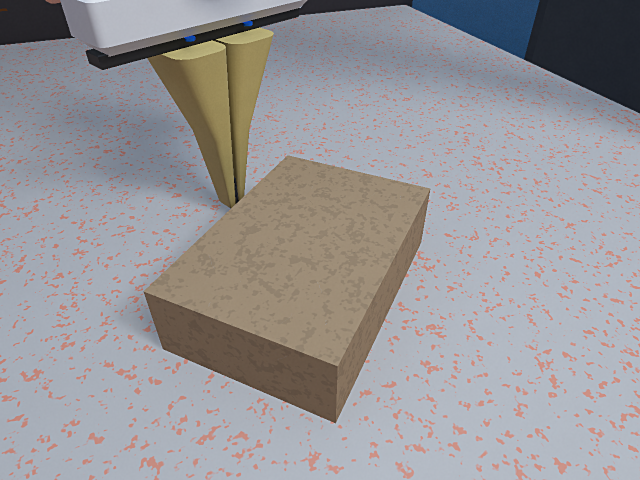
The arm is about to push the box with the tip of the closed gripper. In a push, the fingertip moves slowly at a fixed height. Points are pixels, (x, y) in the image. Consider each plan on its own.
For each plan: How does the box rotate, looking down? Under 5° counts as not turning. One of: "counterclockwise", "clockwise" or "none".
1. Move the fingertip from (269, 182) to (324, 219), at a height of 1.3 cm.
clockwise
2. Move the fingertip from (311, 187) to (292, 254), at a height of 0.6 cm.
counterclockwise
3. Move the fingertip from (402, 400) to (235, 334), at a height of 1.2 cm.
clockwise
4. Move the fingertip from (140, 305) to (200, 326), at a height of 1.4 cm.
counterclockwise
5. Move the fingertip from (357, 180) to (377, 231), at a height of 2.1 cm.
clockwise
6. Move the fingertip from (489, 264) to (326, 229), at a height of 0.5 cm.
counterclockwise
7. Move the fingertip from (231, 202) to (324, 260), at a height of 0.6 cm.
clockwise
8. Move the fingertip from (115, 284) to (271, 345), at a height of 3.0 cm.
counterclockwise
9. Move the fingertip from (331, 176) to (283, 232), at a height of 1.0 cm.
counterclockwise
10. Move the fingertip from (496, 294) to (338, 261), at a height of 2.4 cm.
none
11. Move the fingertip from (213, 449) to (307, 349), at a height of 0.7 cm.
counterclockwise
